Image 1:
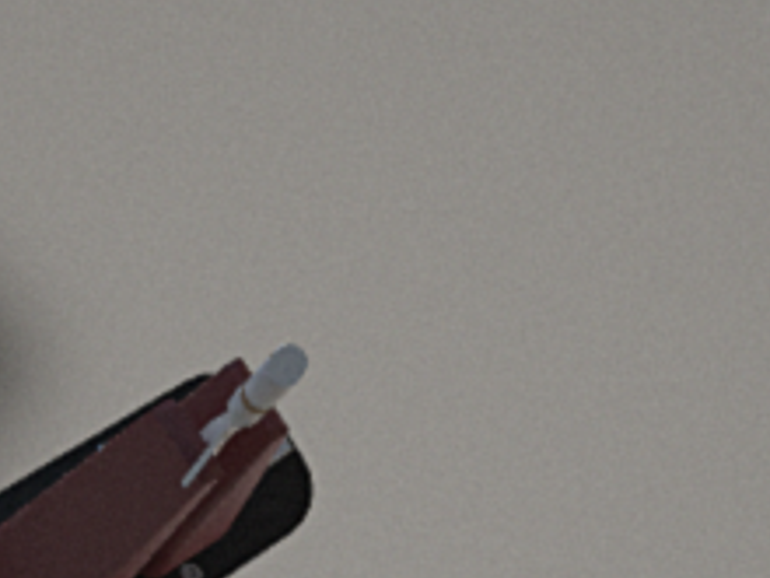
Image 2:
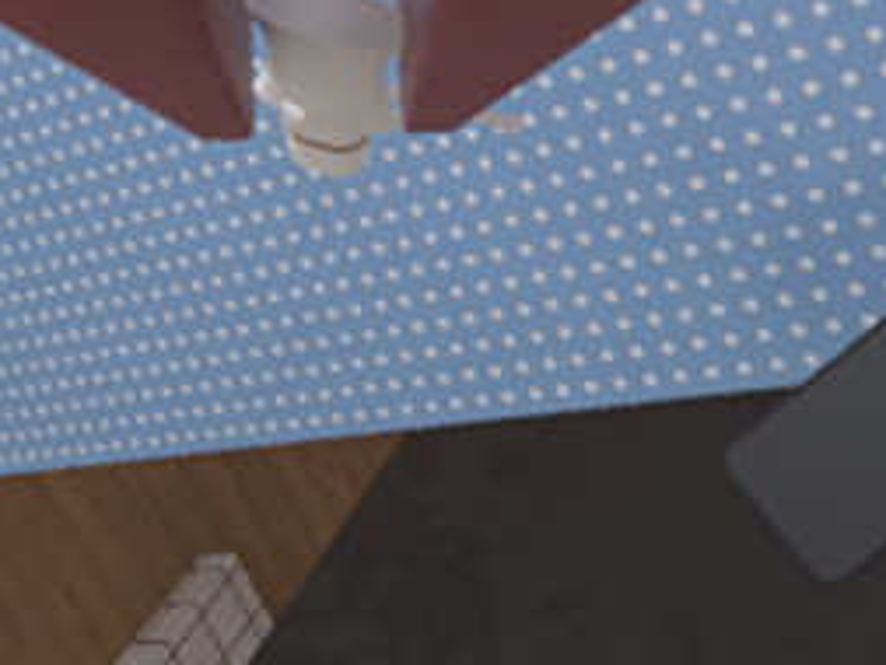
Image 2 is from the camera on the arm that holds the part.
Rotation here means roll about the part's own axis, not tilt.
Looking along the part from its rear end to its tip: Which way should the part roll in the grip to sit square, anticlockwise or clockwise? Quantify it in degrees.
anticlockwise, 18 degrees

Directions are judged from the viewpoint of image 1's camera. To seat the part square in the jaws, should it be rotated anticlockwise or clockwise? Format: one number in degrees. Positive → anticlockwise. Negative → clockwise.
-18

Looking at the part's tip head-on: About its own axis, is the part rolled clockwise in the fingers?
no

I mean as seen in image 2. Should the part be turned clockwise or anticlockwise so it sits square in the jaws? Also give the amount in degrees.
anticlockwise, 18 degrees
